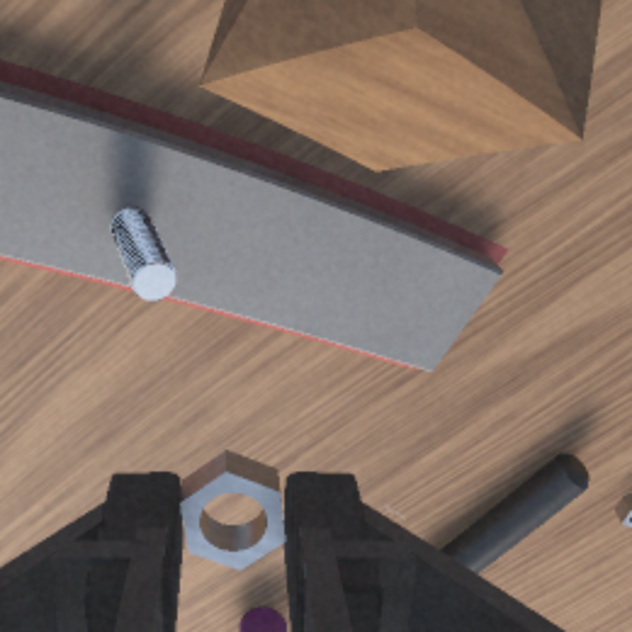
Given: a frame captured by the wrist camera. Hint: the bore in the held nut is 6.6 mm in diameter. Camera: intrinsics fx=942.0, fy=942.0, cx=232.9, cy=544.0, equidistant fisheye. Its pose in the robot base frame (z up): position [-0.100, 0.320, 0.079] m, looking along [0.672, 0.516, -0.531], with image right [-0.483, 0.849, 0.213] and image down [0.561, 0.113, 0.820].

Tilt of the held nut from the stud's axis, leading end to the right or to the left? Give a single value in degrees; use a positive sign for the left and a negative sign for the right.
-10
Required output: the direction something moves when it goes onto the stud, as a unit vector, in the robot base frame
[0.14, 0.00, -0.99]
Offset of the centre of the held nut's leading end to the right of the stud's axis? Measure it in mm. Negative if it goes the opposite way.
-1.0
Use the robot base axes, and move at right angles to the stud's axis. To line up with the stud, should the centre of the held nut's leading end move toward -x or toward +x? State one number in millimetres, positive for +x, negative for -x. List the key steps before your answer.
Move to the right ≈ 1.0 mm, along [-0.67, 0.73, -0.10]
Move away from the viewer ≈ -2.9 mm, along [0.72, 0.68, 0.10]
x: 1.0 × -0.67 + -2.9 × 0.72 = -2.8 mm
Final answer: -2.8
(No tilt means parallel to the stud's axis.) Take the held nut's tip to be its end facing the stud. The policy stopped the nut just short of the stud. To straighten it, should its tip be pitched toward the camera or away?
Its tip should be pitched toward the camera.
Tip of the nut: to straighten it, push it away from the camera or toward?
Toward
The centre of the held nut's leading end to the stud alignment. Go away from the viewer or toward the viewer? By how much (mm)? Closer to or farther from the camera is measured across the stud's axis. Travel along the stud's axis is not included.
2.9 mm toward
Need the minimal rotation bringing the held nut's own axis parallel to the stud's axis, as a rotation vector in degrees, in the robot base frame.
[-22, 9, -3]
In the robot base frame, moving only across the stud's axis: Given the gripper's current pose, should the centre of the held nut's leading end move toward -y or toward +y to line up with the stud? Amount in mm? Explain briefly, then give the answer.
Move to the right ≈ 1.0 mm, along [-0.67, 0.73, -0.10]
Move away from the viewer ≈ -2.9 mm, along [0.72, 0.68, 0.10]
y: 1.0 × 0.73 + -2.9 × 0.68 = -1.2 mm
Final answer: 1.2 mm -y
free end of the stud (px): (155, 282)
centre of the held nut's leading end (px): (233, 497)
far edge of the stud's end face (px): (162, 299)
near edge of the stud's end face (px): (148, 264)
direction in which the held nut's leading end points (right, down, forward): [0.00, -0.53, 0.85]
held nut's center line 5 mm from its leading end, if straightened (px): (247, 533)
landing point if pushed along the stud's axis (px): (155, 302)
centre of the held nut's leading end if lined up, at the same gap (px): (235, 476)
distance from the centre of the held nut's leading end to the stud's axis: 3.0 mm
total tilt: 24°
